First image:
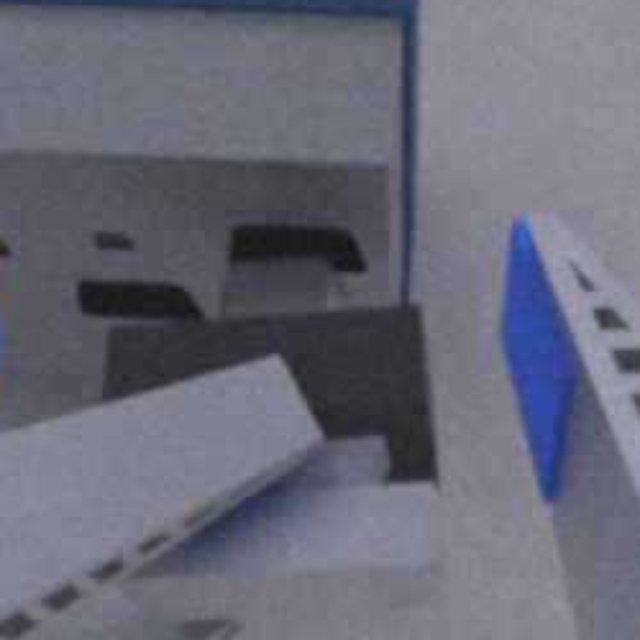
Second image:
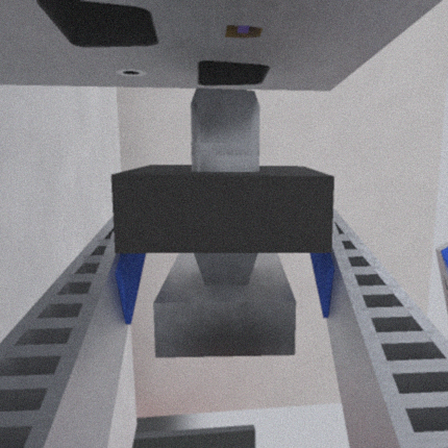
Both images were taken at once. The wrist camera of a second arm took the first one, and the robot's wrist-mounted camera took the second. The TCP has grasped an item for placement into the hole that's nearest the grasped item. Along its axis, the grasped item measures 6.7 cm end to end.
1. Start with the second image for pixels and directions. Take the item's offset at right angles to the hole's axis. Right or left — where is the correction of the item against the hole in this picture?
Right

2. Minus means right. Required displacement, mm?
-1.8 mm

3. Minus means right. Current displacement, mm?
1.8 mm

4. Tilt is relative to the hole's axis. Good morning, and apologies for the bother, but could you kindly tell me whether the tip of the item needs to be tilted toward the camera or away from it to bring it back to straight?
Away

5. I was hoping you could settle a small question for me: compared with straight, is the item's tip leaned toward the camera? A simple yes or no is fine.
Yes

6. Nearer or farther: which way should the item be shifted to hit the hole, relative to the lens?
Farther

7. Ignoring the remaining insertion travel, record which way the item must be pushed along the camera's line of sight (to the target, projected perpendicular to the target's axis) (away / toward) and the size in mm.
Away, 2.3 mm

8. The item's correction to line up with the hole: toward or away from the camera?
Away
